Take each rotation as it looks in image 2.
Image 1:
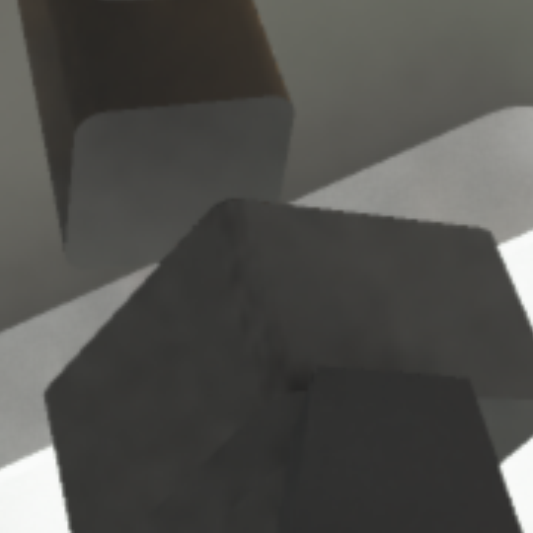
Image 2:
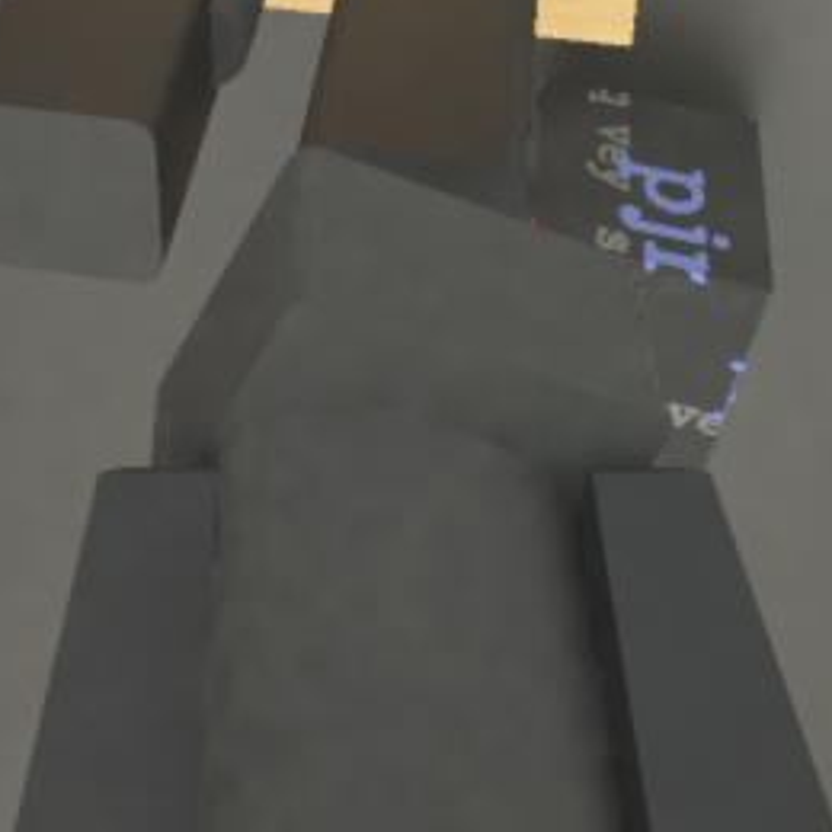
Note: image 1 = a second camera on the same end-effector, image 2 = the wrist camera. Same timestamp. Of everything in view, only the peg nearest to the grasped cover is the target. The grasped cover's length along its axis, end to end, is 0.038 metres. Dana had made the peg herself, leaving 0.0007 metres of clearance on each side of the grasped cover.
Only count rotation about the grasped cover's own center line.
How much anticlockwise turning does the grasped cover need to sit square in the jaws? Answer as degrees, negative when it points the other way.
24.5
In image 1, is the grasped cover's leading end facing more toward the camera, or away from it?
away
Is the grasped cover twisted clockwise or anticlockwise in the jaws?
clockwise
